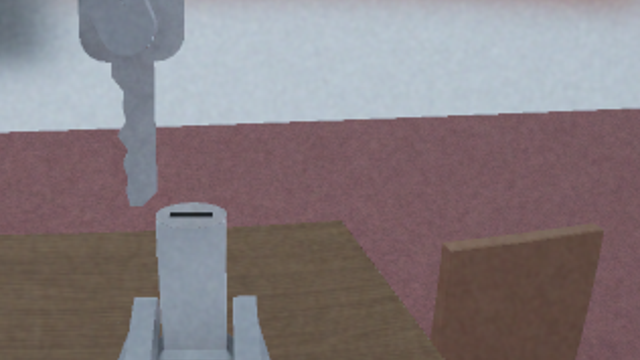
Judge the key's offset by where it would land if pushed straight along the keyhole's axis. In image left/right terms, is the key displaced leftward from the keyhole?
Yes
